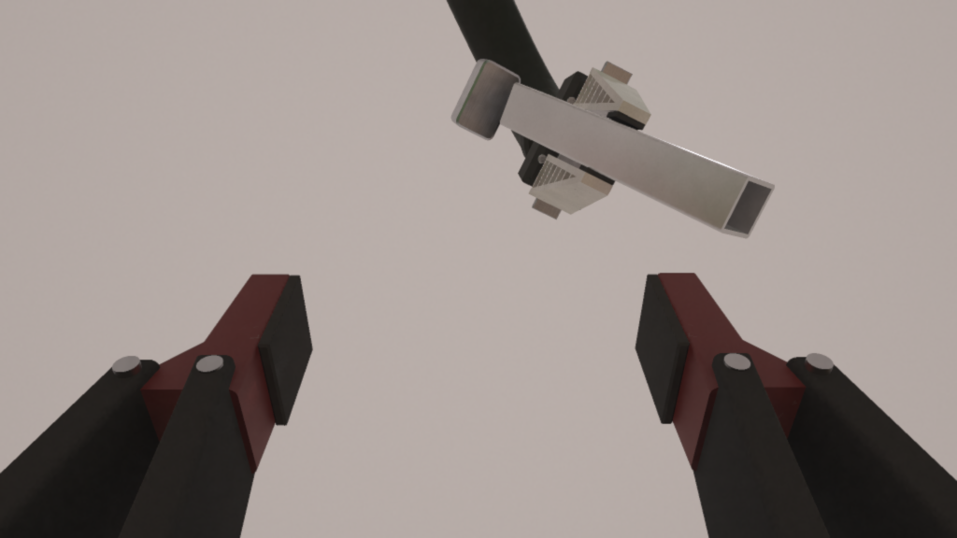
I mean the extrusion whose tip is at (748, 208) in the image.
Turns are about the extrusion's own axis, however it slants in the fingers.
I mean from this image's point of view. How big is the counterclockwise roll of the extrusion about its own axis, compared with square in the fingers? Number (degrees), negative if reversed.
7
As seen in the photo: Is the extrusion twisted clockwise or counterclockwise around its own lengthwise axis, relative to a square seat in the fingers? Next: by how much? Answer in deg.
counterclockwise, 7°
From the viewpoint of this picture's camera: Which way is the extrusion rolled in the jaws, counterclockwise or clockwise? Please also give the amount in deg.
counterclockwise, 7°
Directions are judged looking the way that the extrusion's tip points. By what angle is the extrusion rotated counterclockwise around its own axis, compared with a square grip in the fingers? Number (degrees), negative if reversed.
-7
